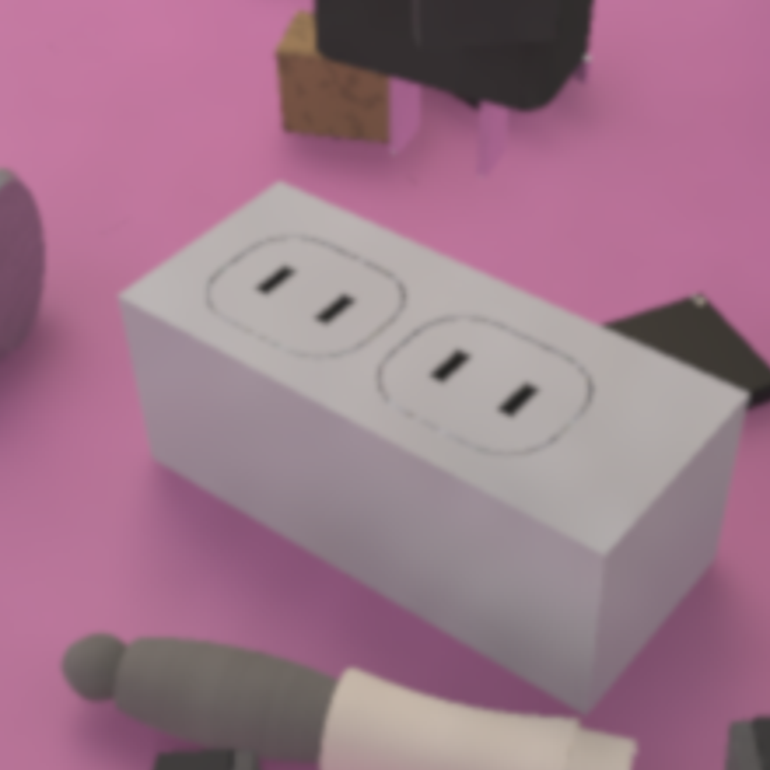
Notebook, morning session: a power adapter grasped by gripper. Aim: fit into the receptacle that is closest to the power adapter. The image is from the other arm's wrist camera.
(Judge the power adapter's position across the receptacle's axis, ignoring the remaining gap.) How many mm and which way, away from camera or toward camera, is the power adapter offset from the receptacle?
3.6 mm away from the camera.

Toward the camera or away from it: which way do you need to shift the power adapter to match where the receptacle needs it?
Toward

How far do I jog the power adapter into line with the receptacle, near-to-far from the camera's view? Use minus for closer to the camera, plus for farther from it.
-3.6 mm

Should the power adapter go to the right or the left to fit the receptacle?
It should go to the right.

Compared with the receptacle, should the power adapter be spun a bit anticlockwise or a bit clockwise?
clockwise

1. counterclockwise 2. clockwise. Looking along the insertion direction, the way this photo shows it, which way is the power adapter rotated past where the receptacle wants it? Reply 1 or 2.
1

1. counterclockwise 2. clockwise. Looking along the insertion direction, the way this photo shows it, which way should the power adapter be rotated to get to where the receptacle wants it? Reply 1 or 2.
2
